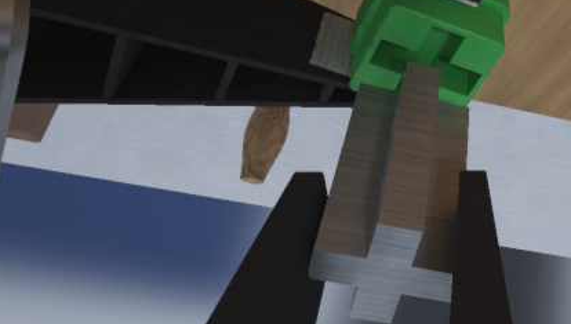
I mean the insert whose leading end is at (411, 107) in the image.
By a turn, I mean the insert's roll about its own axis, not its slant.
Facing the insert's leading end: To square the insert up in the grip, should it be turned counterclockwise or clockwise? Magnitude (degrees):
Clockwise, 17°

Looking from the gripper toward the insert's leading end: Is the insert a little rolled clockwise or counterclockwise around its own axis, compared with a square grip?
Clockwise

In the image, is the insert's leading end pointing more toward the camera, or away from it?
Away

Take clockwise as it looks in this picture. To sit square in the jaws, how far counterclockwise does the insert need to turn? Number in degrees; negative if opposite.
17
